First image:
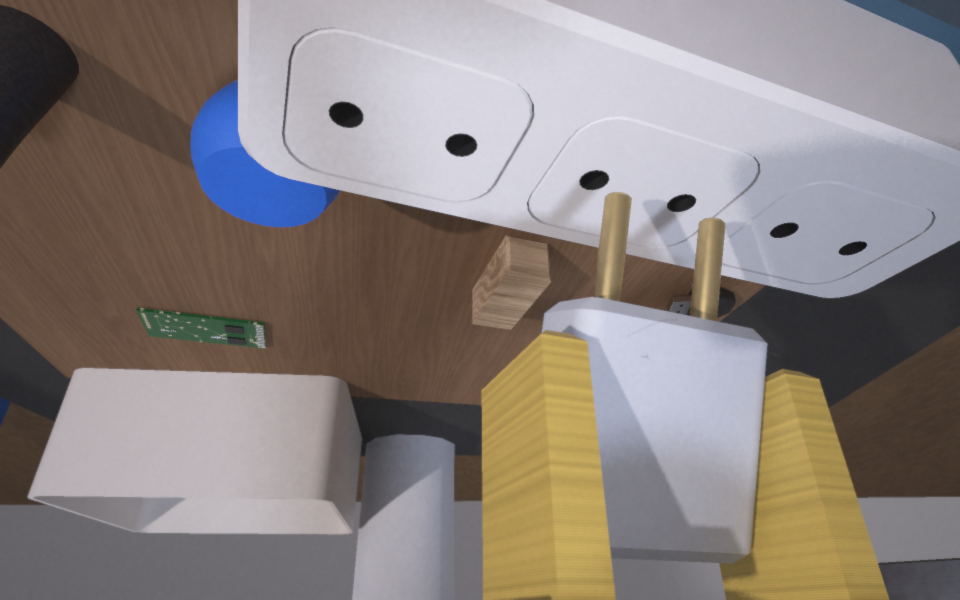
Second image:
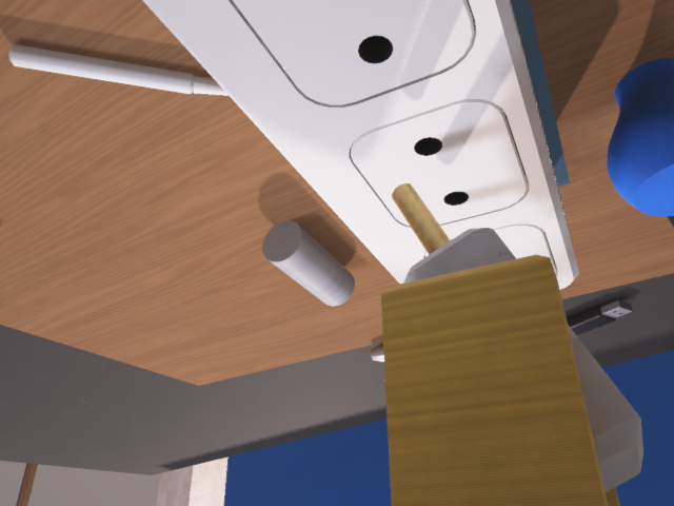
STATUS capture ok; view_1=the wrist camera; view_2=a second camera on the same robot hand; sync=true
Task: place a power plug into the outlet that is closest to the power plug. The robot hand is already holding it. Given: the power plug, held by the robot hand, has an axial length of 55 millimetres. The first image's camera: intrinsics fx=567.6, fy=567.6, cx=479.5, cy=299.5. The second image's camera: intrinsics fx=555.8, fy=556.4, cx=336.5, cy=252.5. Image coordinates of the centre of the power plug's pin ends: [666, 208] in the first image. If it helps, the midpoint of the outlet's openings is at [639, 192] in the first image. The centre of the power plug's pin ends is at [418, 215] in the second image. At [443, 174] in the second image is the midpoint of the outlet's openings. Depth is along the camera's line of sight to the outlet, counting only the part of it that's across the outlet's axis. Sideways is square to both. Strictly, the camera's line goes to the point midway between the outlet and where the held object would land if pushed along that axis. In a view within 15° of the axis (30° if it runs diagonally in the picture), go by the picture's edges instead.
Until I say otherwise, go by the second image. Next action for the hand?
Swing the power plug's rear end 23.0 deg left and 5.7 deg away from the camera, pivoting on its tip. Move the power plug 6 mm right and 1 mm towards the camera. Then push it straight in.
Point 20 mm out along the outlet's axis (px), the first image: [656, 284]
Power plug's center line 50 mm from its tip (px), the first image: [634, 511]
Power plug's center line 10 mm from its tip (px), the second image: [442, 251]
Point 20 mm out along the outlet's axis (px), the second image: [453, 261]
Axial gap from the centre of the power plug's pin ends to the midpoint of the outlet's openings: 8 mm
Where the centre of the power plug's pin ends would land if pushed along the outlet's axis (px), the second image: [414, 182]
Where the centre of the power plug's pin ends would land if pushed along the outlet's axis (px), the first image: [659, 171]

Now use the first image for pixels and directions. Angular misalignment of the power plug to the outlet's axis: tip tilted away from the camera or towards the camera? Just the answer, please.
Towards

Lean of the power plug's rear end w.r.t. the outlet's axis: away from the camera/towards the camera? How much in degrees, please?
Away, 17.7 deg
